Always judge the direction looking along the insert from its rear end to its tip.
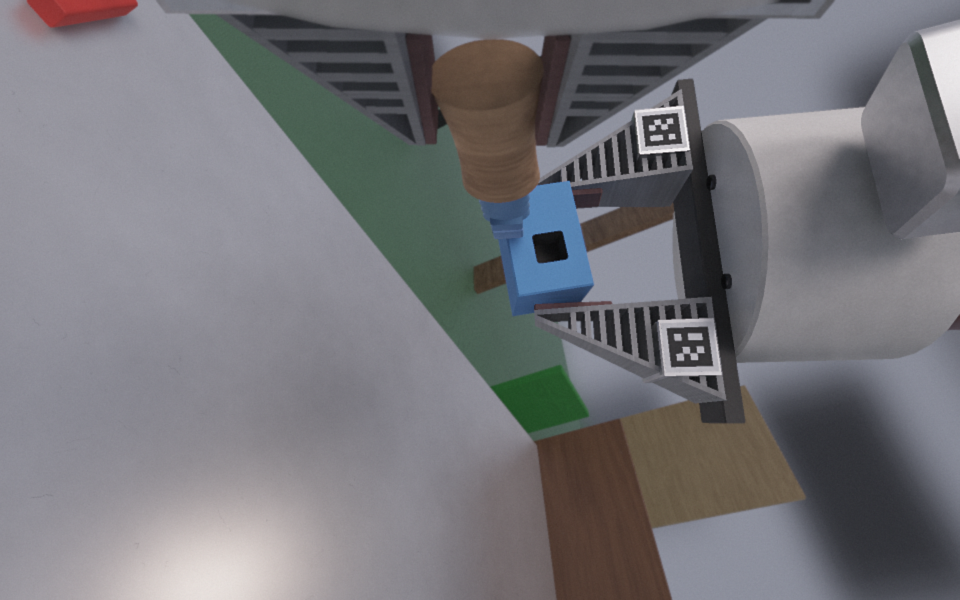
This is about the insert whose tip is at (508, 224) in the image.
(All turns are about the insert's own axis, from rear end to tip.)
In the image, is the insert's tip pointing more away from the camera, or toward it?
Away
